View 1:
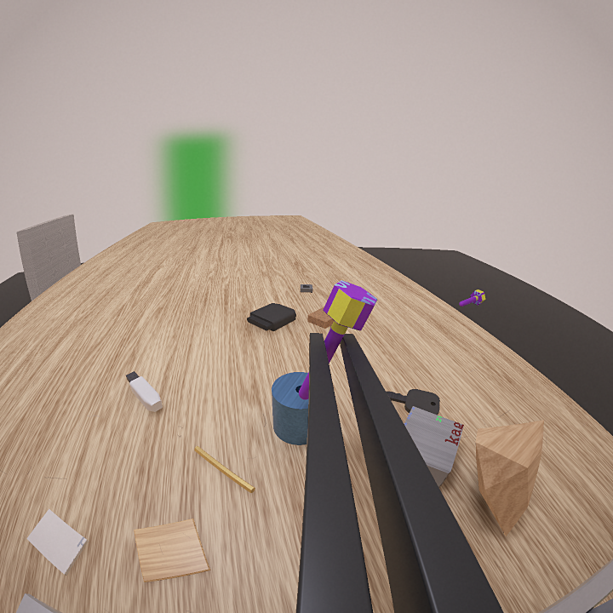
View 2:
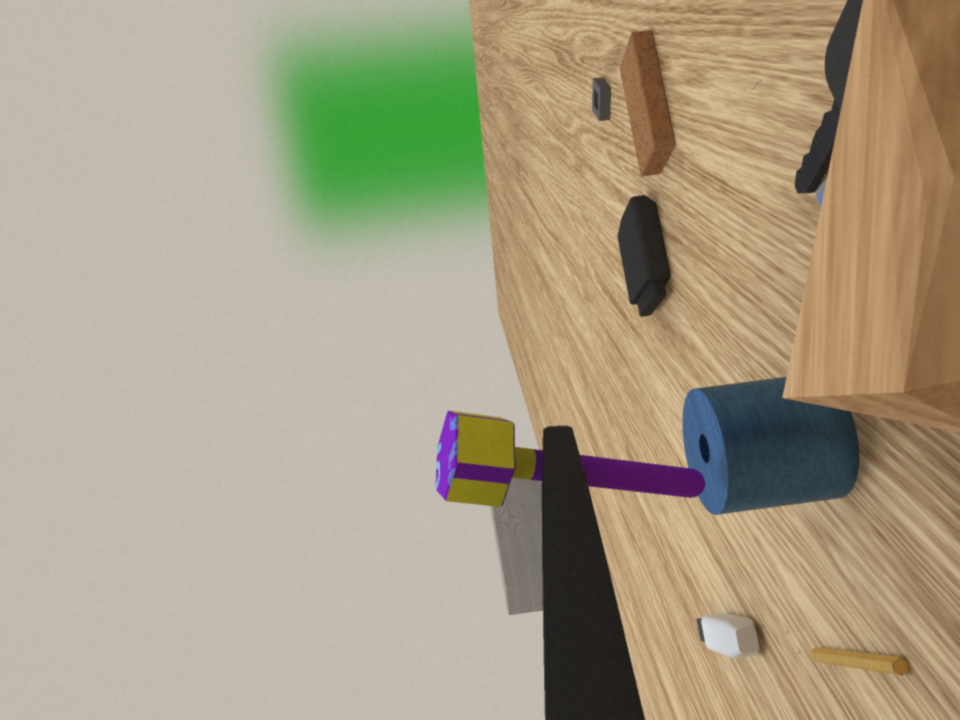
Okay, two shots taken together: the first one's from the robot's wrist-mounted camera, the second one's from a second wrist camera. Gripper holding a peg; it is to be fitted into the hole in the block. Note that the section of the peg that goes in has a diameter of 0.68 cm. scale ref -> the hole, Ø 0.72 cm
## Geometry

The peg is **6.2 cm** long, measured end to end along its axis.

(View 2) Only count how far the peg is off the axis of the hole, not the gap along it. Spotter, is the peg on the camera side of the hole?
Yes

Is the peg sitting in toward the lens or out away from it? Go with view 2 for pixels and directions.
in

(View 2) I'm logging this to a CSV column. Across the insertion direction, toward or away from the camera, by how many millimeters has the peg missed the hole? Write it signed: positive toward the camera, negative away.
8

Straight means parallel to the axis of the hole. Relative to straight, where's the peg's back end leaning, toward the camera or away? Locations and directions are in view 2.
It's leaning toward the camera.

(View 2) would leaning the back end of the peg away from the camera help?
yes

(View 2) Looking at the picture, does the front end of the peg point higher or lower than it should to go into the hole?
lower

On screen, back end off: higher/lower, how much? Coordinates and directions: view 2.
Higher, 12.9°

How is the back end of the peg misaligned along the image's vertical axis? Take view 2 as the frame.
Tilted up

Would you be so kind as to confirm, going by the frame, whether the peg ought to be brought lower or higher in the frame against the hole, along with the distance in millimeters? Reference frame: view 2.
Higher, 8 mm

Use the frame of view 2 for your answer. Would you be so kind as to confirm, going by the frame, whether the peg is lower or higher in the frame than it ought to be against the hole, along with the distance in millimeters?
Lower, 8 mm

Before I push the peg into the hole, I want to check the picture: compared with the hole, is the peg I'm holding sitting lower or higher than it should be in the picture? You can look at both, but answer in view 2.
lower
